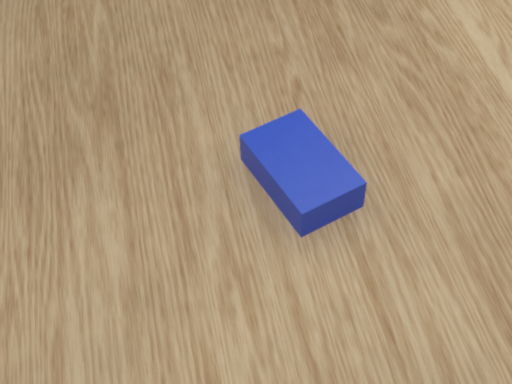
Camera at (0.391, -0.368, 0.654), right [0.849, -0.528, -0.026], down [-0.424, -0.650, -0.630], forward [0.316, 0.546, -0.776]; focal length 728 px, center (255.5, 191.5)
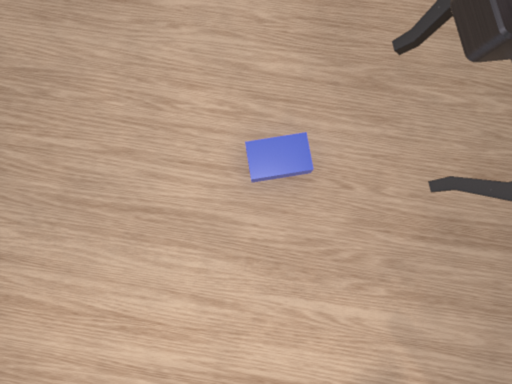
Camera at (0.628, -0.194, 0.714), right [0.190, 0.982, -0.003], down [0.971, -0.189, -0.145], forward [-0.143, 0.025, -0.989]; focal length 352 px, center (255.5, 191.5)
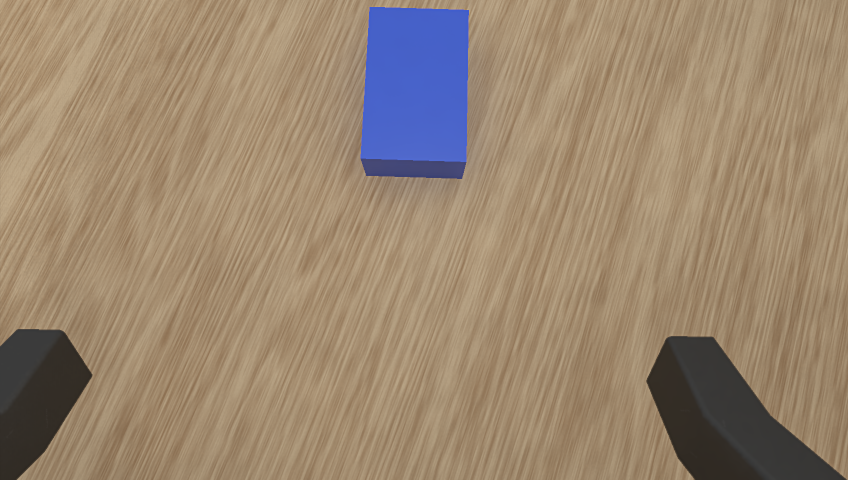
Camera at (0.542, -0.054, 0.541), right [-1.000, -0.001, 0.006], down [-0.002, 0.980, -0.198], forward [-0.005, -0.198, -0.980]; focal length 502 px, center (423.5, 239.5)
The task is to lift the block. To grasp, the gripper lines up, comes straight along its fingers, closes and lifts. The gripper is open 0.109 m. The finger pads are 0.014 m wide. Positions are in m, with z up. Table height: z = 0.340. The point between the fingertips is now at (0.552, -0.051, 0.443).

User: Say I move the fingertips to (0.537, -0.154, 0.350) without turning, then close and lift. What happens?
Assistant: It's held firmly, and lifts cleanly.

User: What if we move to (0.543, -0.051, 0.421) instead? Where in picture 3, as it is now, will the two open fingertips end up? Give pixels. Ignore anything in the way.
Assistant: (183, 352) and (650, 356)
